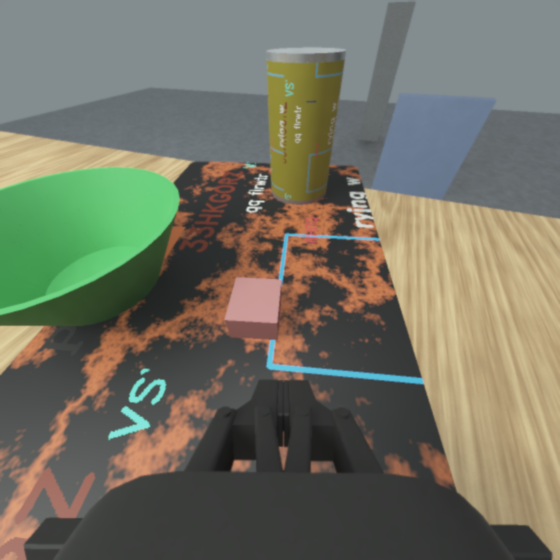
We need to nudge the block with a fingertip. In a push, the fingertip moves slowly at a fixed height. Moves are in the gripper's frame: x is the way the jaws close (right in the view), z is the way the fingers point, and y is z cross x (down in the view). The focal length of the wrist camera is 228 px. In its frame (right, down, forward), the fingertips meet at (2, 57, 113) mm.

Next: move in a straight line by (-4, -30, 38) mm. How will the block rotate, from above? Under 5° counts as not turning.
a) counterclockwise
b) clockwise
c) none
a
